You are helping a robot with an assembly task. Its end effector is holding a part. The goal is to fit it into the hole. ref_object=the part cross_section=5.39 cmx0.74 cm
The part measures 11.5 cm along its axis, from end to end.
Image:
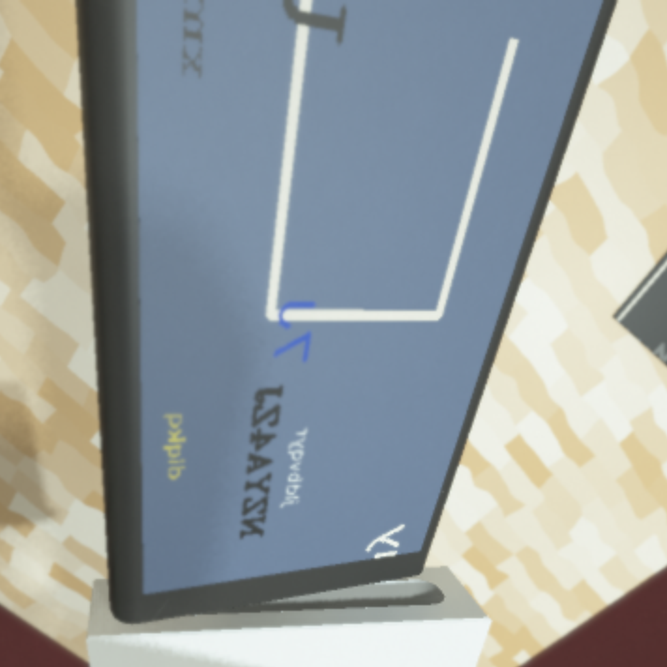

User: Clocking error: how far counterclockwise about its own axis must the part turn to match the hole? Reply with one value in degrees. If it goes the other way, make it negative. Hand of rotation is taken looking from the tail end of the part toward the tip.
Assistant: -16
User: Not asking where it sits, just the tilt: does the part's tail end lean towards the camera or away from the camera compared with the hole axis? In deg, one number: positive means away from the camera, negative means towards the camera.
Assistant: -2
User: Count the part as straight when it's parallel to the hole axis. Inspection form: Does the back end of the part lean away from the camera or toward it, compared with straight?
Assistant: The back end leans 2° toward the camera.
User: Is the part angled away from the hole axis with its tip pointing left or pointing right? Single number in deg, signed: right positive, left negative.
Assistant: -4
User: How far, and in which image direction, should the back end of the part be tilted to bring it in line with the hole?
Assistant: 4° to the left
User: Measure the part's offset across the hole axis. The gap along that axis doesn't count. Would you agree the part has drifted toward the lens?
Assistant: Yes
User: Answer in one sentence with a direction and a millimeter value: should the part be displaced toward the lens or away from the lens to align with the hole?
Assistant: It should be displaced 3.3 mm away from the lens.
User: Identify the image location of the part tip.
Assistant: x=278, y=585
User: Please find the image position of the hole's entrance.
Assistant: x=284, y=597
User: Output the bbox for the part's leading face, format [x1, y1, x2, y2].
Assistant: [109, 555, 421, 623]
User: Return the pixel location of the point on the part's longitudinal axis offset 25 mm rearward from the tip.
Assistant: x=304, y=424
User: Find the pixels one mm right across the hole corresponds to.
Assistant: 6.0
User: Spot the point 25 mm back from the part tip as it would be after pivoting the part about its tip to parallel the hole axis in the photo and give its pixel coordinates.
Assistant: x=292, y=421
